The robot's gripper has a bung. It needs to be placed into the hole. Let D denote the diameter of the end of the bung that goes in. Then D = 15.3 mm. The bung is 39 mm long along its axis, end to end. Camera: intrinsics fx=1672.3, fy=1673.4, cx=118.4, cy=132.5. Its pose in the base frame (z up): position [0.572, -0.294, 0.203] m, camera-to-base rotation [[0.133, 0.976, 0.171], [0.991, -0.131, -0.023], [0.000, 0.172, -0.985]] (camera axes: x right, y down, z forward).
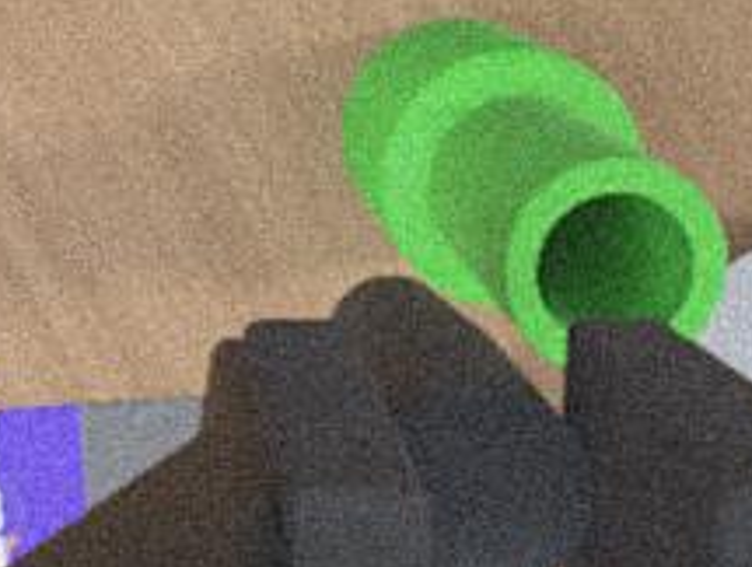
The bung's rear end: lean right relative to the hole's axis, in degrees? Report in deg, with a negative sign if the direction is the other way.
0
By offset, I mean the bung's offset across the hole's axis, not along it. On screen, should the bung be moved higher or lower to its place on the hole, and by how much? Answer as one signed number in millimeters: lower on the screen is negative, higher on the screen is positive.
+4.2 mm
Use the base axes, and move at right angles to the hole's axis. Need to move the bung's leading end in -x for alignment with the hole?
yes
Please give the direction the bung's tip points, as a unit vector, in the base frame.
[0.00, 0.00, -1.00]
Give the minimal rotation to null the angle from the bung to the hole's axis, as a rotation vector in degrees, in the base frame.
[0, 0, 0]
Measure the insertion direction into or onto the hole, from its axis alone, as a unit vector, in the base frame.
[0.00, 0.00, -1.00]
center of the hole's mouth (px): (615, 269)
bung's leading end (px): (389, 335)
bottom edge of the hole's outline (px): (611, 346)
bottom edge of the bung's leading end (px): (387, 395)
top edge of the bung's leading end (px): (391, 274)
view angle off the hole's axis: 22 degrees
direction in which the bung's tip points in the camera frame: [0.00, -0.17, 0.99]
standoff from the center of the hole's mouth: 8.1 mm
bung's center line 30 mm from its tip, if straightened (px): (452, 451)
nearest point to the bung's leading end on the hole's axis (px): (640, 291)
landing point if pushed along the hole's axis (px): (376, 311)
